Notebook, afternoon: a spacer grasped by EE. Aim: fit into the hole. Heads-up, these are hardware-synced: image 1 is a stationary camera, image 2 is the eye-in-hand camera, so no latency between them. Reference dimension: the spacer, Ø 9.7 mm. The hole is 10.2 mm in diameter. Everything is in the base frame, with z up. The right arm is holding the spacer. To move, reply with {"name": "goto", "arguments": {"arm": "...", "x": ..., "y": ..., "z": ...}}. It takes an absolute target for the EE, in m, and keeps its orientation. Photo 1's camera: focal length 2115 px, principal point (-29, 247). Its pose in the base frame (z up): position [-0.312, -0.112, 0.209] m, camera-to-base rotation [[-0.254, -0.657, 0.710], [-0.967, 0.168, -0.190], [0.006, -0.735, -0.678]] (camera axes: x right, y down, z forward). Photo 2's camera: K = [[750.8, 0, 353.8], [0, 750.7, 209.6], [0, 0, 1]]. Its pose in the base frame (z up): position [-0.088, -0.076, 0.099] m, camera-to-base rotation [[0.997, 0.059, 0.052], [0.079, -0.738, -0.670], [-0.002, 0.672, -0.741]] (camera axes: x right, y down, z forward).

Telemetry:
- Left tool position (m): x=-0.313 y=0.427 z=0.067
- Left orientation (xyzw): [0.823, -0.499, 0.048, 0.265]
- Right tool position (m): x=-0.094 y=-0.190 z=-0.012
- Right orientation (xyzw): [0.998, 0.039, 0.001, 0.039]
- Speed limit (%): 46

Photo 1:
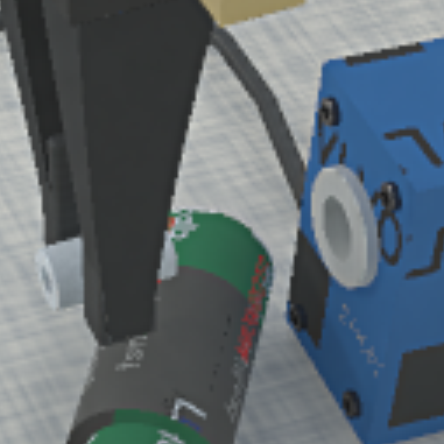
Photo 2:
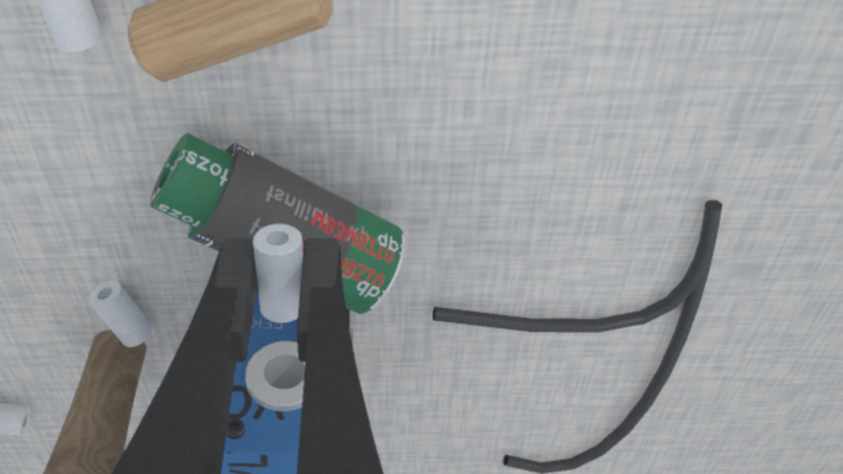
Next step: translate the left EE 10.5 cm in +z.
{"name": "goto", "arguments": {"arm": "left", "x": -0.313, "y": 0.427, "z": 0.172}}

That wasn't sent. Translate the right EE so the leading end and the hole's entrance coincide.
{"name": "goto", "arguments": {"arm": "right", "x": -0.093, "y": -0.218, "z": -0.016}}
